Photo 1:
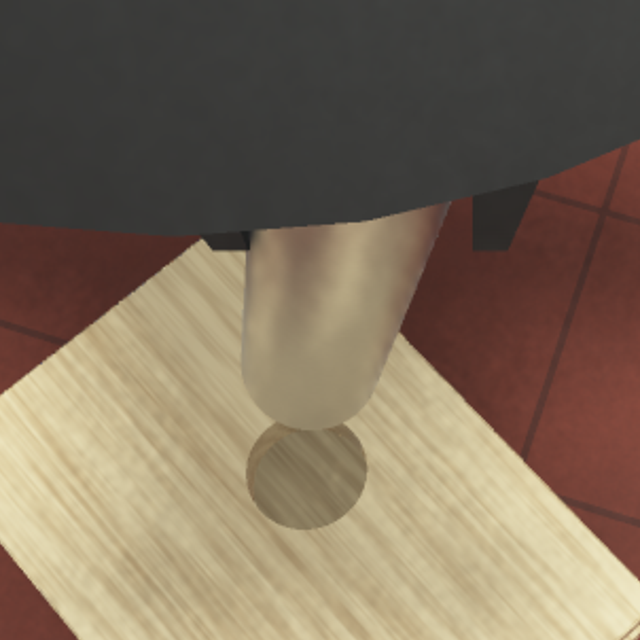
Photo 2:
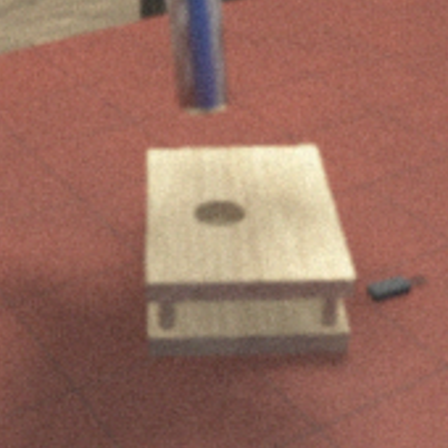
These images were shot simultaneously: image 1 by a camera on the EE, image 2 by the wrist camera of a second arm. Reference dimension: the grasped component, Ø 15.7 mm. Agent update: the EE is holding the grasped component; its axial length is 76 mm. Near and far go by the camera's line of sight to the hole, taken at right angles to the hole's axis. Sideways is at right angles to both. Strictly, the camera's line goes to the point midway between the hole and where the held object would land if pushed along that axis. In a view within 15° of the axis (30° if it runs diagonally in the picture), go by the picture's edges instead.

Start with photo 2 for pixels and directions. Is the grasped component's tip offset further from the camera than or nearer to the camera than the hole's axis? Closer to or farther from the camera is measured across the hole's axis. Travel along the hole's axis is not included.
further
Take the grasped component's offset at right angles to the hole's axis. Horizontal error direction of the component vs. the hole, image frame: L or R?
L
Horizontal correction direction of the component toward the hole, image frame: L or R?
R
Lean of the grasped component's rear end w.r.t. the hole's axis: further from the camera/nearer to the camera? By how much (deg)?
further, 10°
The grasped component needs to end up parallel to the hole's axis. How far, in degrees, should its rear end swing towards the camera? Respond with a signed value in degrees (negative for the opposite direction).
10
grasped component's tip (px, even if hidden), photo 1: (309, 367)
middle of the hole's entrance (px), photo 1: (306, 470)
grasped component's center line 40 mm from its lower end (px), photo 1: (336, 247)
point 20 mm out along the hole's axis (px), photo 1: (288, 424)
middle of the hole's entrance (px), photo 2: (219, 213)
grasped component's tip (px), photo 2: (204, 109)
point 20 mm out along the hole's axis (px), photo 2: (219, 156)
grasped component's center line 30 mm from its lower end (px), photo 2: (194, 9)
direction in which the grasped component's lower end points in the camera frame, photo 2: [0.12, 0.90, 0.41]
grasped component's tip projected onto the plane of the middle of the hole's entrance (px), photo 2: (205, 211)
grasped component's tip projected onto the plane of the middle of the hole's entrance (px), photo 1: (338, 457)
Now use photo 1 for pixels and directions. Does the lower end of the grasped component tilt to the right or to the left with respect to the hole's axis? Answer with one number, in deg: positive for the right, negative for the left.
-7
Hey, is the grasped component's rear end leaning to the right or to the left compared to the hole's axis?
right
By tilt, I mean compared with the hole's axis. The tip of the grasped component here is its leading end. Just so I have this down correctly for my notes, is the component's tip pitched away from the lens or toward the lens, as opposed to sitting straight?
Away
